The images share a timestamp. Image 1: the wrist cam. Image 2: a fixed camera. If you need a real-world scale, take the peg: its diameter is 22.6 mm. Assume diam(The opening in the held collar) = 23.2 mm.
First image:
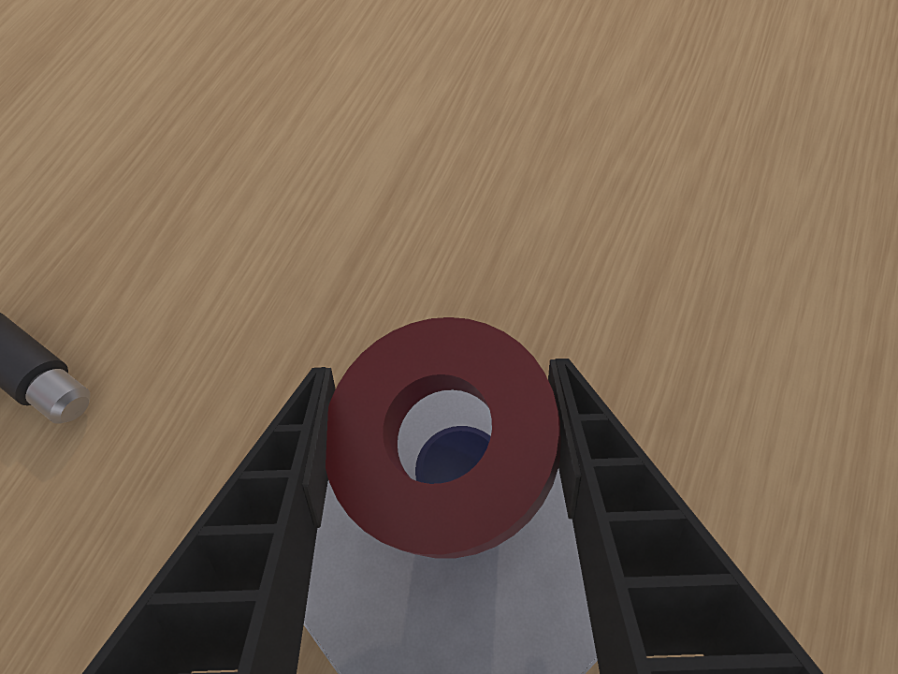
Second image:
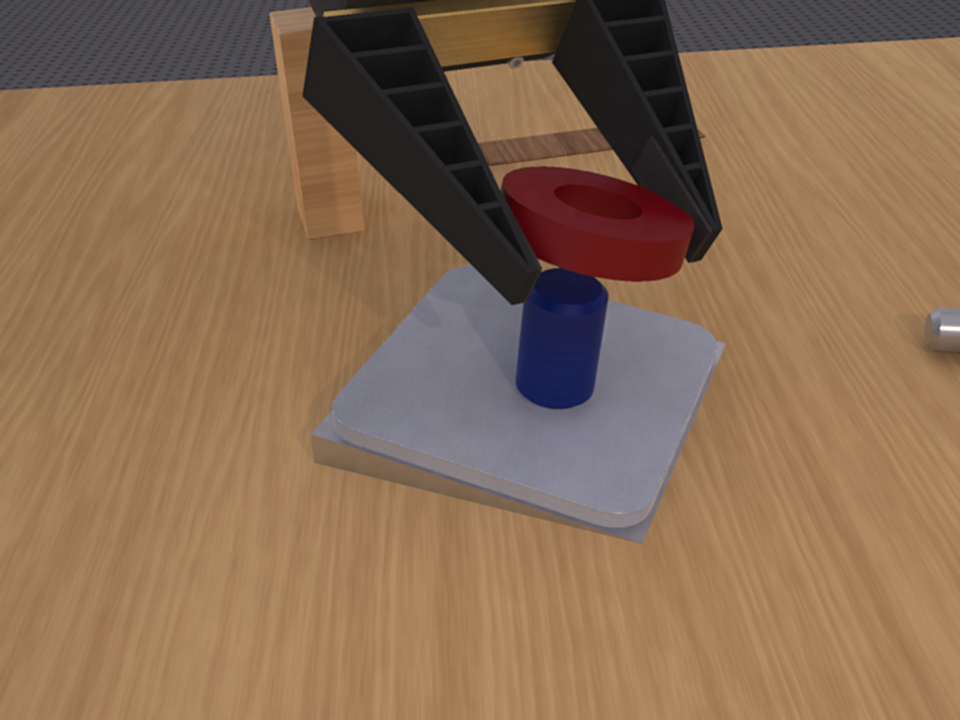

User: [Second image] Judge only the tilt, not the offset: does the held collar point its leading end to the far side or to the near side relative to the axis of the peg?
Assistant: Near side

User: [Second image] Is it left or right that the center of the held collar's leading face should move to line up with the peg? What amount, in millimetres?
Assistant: 4 mm left

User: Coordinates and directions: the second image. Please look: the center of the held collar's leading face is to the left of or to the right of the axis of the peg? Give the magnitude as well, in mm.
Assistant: 4 mm right

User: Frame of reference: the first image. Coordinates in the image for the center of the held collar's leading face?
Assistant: (447, 439)

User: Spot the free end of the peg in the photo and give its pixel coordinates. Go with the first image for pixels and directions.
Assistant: (461, 467)

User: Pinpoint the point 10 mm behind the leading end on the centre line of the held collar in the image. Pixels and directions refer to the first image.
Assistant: (437, 428)

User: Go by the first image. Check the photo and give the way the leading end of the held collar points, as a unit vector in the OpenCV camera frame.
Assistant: [0.21, 0.38, 0.90]

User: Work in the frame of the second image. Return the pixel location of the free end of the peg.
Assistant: (567, 285)

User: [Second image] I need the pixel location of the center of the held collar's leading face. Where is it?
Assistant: (587, 240)

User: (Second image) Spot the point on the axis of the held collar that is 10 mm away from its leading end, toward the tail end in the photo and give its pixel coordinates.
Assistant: (597, 203)

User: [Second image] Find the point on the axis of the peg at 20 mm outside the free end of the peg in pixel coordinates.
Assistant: (576, 219)

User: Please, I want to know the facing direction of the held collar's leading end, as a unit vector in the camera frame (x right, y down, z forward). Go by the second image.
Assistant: [-0.20, 0.87, 0.45]

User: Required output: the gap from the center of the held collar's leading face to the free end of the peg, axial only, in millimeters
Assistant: 15

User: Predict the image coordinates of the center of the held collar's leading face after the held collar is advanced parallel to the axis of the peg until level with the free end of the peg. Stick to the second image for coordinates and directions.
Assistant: (581, 287)

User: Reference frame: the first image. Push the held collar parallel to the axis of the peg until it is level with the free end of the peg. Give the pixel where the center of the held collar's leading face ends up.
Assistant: (449, 458)
